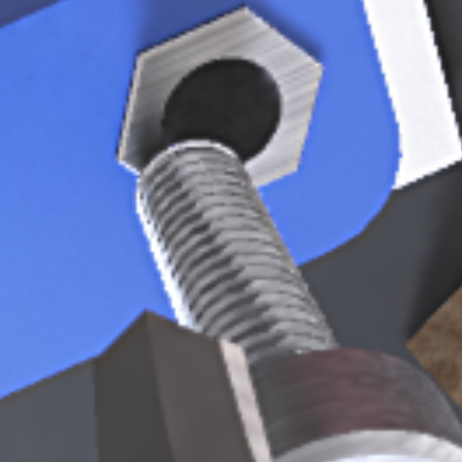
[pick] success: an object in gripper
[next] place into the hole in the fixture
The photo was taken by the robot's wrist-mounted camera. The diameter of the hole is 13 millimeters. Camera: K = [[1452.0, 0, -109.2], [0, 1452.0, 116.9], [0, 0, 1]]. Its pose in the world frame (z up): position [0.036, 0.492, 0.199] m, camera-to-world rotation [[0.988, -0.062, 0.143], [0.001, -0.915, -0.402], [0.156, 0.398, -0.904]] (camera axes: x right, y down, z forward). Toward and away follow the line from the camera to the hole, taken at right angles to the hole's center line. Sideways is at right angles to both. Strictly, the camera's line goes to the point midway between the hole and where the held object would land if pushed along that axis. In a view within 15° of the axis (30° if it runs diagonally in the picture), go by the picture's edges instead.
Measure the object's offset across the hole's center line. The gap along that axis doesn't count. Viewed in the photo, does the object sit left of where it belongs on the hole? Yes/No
Yes

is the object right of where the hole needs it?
no

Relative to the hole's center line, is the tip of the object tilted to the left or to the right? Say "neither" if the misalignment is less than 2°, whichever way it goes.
right

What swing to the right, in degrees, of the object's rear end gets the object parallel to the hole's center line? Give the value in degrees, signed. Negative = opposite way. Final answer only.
+8.4

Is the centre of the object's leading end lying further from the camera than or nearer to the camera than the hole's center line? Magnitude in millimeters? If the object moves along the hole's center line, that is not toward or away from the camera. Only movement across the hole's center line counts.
2.6 mm further

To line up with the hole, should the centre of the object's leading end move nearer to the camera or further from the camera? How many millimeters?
2.6 mm nearer

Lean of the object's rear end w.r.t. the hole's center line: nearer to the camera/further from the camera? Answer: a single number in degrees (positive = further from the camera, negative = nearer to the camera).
+2.4

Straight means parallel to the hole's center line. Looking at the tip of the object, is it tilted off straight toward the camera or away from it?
Toward

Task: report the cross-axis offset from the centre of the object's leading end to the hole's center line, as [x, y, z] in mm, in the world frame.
[3.8, 6.6, 0.0]

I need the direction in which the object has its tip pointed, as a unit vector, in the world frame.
[0.09, 0.13, -0.99]
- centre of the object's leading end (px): (189, 185)
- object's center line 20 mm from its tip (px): (243, 306)
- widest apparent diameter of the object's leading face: 113 px
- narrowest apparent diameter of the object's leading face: 89 px
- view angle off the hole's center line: 32.1°
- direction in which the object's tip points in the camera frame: [-0.07, -0.51, 0.86]
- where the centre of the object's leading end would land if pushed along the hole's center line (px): (181, 175)
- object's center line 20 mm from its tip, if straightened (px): (265, 282)
